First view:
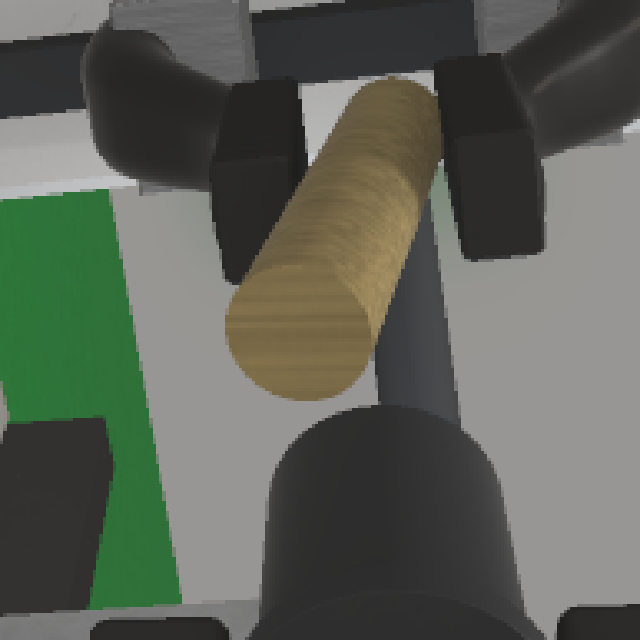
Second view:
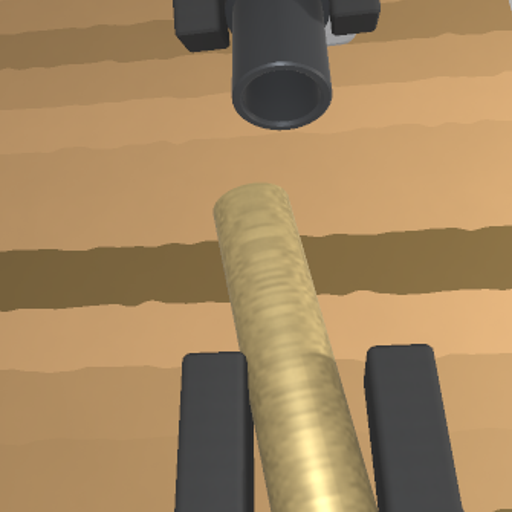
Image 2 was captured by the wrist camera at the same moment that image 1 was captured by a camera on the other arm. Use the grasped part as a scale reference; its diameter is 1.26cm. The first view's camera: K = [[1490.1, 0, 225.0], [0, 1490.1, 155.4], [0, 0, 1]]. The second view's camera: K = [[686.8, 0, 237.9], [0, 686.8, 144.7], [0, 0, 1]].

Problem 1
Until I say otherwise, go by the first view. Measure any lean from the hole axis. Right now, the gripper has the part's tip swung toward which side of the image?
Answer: Left
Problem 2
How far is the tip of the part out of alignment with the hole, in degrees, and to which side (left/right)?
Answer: 11 degrees, left
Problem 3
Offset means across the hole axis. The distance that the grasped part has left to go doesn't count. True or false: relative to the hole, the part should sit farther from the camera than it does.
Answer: True
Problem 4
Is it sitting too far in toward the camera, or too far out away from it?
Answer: Too far in toward the camera
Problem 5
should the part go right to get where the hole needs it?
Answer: yes
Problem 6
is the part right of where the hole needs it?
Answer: no
